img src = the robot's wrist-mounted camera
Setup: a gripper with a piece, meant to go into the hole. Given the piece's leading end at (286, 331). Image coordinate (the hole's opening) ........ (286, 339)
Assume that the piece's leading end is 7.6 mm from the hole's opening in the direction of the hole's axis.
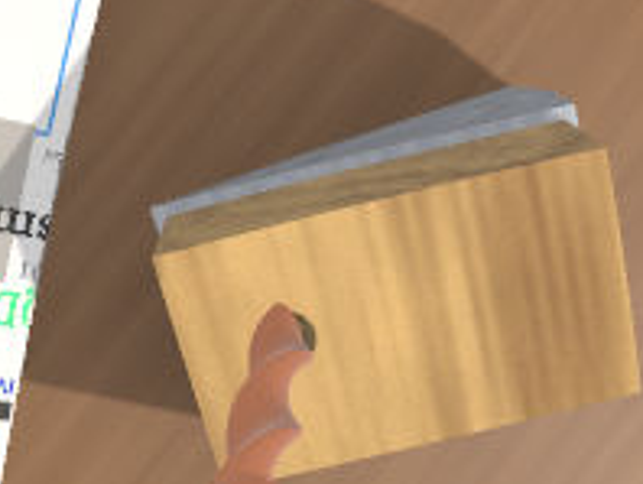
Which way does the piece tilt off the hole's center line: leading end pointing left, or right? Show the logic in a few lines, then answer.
Leading end at (286, 331)
30 mm back along its center line: (268, 412)
If it were straight, that would be at (288, 412)
The difference has a component of 20.0 px left
At about 7.47 px/mm, that's 20.0 / 7.47 = 2.7 mm
Its back end leans asin(2.7 / 30) = 5° that way, so its leading end points right
=> right

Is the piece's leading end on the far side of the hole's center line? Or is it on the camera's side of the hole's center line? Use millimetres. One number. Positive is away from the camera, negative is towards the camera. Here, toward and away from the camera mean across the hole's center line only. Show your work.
Leading end at (286, 331), hole at (286, 339)
Gap along the axis ≈ 7.6 mm
Pushed straight in, it lands at (285, 314)
Its miss has a component of 25.2 px towards the camera
Scale that way ≈ 5.59 px/mm
Offset = 25.2 / 5.59 = 4.5 mm
=> -4.5
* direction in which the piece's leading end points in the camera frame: [0.14, -0.41, 0.90]
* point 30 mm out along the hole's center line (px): (288, 417)
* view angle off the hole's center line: 22°
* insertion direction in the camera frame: [0.05, -0.41, 0.91]
